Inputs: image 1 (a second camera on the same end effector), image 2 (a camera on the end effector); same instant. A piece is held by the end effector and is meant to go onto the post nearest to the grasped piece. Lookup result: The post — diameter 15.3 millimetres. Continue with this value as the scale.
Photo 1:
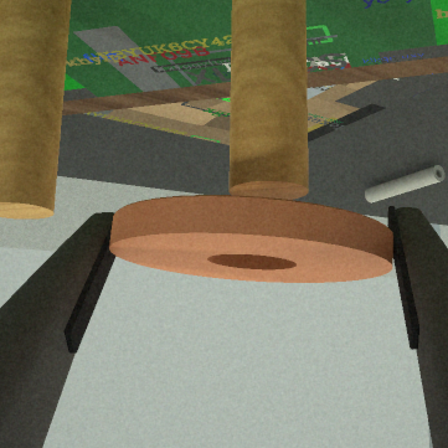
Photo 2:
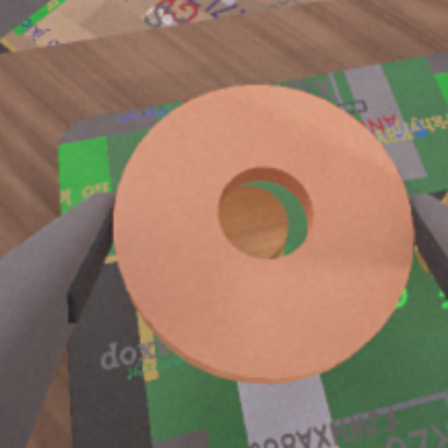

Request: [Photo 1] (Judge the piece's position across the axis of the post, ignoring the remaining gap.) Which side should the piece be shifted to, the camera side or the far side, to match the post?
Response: The far side, 3 mm.
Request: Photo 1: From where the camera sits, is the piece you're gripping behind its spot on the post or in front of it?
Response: In front
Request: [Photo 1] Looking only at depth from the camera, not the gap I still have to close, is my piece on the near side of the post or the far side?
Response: It's on the near side.
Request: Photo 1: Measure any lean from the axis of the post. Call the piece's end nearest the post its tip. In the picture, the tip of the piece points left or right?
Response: right
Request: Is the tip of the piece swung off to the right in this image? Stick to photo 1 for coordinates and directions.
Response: Yes.
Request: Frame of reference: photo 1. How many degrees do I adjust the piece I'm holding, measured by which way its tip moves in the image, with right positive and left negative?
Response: -4°
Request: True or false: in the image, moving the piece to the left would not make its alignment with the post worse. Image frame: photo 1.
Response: False
